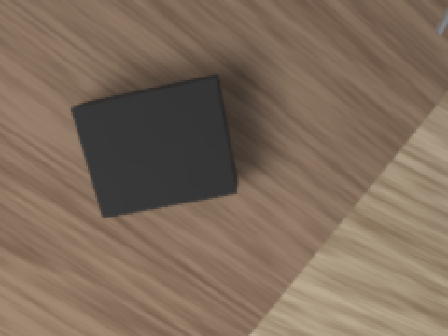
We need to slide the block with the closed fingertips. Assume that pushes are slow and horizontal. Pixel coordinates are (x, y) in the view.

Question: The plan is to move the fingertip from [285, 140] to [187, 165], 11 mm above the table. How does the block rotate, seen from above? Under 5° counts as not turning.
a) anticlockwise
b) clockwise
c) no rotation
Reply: b

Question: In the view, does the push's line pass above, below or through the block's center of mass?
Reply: Below it

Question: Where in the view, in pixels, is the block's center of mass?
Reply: [159, 147]
